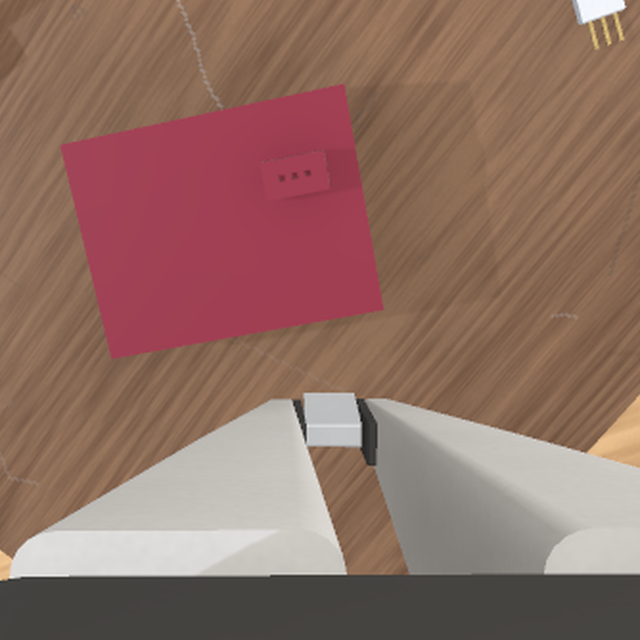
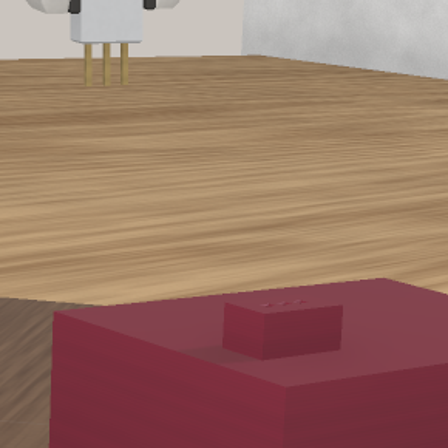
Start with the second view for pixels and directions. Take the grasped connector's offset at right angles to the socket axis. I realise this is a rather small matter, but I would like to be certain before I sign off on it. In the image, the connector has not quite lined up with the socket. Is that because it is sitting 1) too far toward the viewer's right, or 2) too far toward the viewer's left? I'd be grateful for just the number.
2
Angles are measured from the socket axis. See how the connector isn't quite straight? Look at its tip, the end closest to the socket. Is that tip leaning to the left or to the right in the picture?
Right
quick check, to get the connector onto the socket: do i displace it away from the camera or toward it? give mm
toward the camera, 29.8 mm
